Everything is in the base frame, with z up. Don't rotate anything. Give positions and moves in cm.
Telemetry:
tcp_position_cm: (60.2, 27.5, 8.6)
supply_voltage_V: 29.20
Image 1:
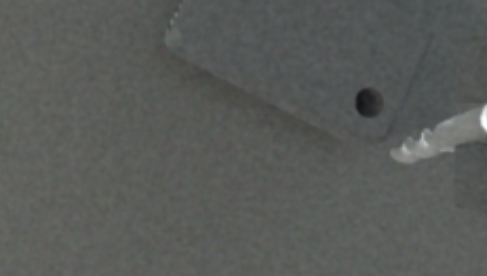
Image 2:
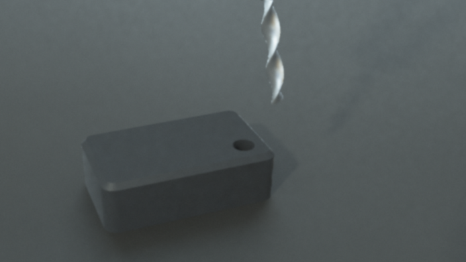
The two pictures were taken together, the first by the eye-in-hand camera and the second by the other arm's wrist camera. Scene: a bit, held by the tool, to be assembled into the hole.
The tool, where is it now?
(60.2, 27.5, 8.6)
